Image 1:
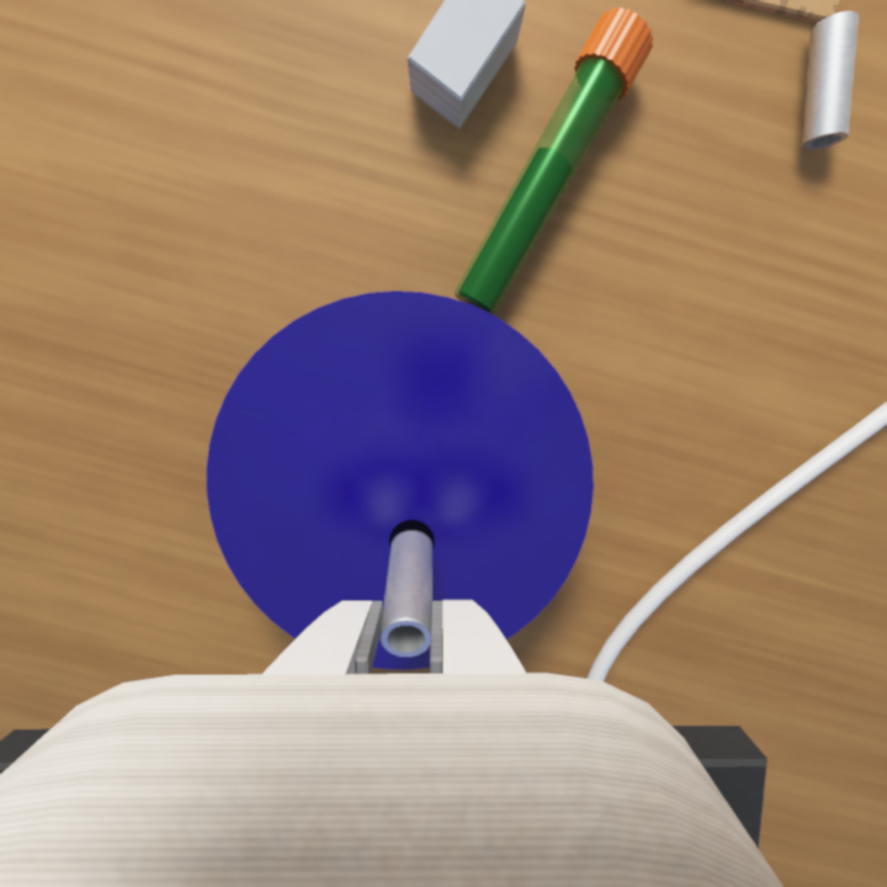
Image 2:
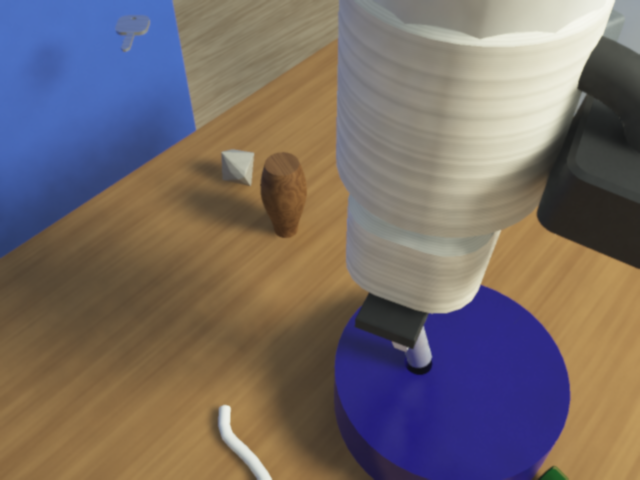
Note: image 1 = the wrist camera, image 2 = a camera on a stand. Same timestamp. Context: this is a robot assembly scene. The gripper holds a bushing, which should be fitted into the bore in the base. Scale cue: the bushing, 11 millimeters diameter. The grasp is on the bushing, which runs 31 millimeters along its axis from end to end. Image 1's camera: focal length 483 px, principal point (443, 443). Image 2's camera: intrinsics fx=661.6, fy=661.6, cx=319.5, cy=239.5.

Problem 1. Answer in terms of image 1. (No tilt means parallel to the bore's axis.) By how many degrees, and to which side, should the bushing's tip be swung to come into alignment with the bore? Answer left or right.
3.8 degrees, right
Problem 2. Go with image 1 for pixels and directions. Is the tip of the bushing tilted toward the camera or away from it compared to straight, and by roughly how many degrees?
Toward the camera, 16.2°
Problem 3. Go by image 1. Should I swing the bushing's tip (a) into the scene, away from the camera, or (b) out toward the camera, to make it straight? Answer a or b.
a
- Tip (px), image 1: (411, 548)
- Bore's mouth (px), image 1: (411, 541)
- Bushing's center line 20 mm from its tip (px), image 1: (408, 600)
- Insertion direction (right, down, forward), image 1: [0.00, -0.14, 0.99]
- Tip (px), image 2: (419, 357)
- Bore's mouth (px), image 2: (418, 362)
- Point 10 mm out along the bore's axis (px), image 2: (420, 351)
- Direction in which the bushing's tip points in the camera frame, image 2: [0.27, 0.71, 0.65]
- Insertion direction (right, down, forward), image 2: [0.00, 0.66, 0.75]
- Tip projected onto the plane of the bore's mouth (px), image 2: (418, 363)
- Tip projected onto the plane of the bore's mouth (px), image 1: (413, 541)
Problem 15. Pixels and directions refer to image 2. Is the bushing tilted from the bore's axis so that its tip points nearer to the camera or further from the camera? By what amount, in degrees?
1.8° nearer
